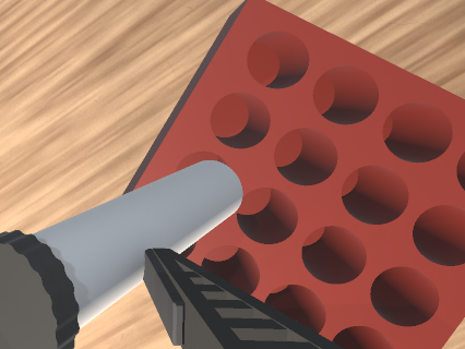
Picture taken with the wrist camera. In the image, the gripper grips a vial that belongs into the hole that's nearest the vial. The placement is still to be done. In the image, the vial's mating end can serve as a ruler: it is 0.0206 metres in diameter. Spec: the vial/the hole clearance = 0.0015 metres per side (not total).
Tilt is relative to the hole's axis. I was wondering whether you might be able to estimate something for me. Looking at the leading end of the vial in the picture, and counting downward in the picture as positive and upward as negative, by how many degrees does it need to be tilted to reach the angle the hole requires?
+3°

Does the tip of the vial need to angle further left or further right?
Further left

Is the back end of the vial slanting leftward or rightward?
It slants leftward.

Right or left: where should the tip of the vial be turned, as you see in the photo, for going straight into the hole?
left

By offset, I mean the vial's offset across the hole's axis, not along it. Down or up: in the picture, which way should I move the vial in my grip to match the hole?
down

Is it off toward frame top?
Yes
